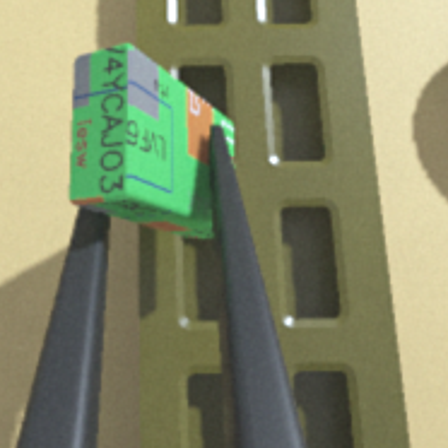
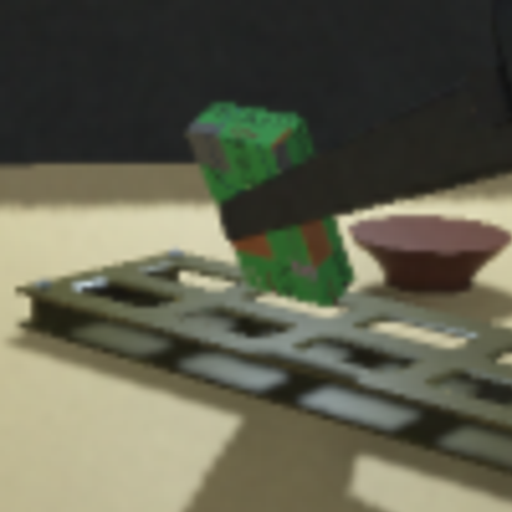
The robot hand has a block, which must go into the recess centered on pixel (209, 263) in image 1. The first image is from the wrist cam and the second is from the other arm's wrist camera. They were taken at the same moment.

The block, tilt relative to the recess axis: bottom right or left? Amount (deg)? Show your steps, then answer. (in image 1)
Bottom at (211, 179)
30 mm back along its center line: (152, 149)
If it were straight, that would be at (223, 142)
The difference has a component of 69.9 px left
At about 4.99 px/mm, that's 69.9 / 4.99 = 14.0 mm
Its tail end leans asin(14.0 / 30) = 28° that way, so its bottom points right
So: right, 28°
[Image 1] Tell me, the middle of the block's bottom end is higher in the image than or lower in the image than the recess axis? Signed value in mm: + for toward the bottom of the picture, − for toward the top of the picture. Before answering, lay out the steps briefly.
Bottom at (211, 179), recess at (209, 263)
Gap along the axis ≈ 14.5 mm
Pushed straight in, it lands at (206, 192)
Its miss has a component of 70.2 px toward the top of the picture
Scale that way ≈ 3.75 px/mm
Offset = 70.2 / 3.75 = 18.7 mm
So: -18.7
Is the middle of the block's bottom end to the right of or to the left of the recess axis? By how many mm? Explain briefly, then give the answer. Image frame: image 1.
Bottom at (211, 179), recess at (209, 263)
Gap along the axis ≈ 14.5 mm
Pushed straight in, it lands at (206, 192)
Its miss has a component of 1.4 px left
Scale that way ≈ 3.78 px/mm
Offset = 1.4 / 3.78 = 0.4 mm
So: left, 0.4 mm
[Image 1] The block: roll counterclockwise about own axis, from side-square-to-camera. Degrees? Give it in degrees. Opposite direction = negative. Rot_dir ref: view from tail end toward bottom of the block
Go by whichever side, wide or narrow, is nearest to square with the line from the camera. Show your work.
Across its bottom, its midline runs from (209, 127) to (212, 234)
Square to the camera, that would run from (236, 130) to (185, 228)
So it's rolled about 31° counterclockwise
So: +31
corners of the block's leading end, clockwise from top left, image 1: (189, 130), (231, 123), (235, 233), (190, 236)
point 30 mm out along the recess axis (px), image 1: (220, 247)
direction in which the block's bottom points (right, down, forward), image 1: [0.47, 0.23, 0.85]
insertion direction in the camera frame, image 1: [0.00, 0.27, 0.96]
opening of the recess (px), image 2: (357, 352)
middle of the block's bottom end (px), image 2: (301, 284)
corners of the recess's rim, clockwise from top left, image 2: (295, 346), (329, 335), (420, 358), (388, 371)
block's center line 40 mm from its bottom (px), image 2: (255, 156)
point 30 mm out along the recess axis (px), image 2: (361, 237)
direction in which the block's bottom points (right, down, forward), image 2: [0.23, 0.73, 0.64]
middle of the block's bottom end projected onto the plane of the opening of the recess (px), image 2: (300, 337)
